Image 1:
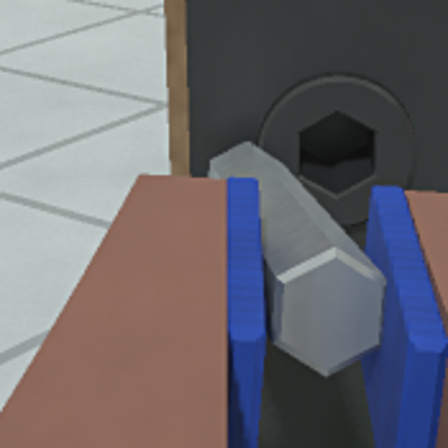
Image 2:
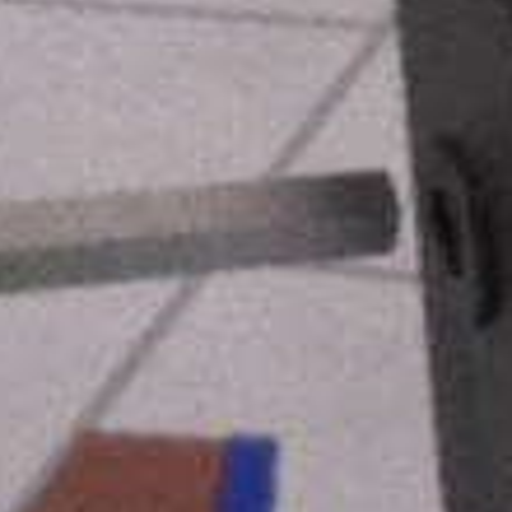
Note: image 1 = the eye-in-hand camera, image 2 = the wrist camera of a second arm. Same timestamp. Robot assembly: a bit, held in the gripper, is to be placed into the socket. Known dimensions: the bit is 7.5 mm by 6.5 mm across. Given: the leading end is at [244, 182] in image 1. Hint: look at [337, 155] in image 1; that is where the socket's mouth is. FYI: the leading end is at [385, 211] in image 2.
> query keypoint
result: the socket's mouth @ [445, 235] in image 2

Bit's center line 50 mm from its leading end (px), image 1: [322, 300]
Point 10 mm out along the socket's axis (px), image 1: [344, 192]
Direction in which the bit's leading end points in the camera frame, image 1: [-0.10, -0.20, 0.98]
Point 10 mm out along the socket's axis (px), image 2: [316, 266]
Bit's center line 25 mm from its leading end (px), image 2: [72, 241]
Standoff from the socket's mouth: 2.0 mm
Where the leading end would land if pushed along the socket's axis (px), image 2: [409, 205]
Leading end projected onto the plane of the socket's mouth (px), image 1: [244, 174]

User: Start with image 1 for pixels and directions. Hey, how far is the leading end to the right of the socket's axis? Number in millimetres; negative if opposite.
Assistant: -8.6

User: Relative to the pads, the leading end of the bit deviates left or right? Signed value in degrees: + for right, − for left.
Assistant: -4

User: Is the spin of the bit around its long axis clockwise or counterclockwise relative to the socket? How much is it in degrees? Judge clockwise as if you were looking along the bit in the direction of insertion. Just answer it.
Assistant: Clockwise, 5 degrees

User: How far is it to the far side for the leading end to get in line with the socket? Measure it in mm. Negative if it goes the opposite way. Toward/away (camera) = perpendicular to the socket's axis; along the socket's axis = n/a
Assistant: -0.9

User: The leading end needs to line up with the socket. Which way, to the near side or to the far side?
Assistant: Near side

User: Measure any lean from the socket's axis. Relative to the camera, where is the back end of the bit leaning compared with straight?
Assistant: Toward the camera

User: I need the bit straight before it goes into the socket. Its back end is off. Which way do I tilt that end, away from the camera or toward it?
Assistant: Away from the camera.

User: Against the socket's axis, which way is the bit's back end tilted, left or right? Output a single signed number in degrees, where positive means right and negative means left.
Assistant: 6

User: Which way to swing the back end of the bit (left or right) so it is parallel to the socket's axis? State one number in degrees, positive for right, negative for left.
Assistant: -6

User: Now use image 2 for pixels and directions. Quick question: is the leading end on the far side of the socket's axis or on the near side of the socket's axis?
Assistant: Far side
